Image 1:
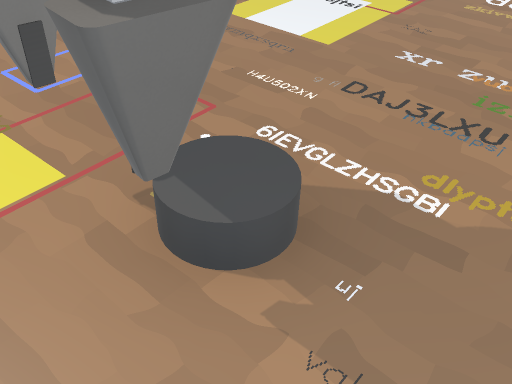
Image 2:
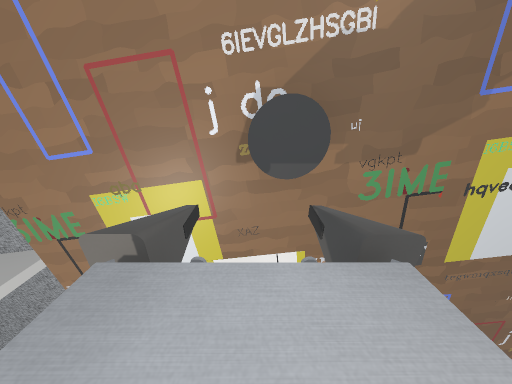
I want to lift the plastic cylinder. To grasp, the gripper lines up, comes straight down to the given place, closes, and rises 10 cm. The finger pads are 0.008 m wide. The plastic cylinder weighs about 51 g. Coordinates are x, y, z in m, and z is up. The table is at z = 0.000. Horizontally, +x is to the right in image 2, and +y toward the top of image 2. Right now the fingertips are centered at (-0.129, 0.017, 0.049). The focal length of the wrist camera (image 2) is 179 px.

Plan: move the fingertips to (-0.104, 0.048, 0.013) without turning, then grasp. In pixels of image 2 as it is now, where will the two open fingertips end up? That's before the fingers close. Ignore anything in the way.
(240, 149) and (332, 149)

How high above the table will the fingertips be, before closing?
0.013 m

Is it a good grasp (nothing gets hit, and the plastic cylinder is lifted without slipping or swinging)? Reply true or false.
true

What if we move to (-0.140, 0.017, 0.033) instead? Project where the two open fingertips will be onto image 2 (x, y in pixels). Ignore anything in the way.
(190, 198) and (286, 199)

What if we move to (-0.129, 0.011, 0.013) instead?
(212, 194) and (295, 195)

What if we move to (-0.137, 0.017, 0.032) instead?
(193, 198) and (289, 199)
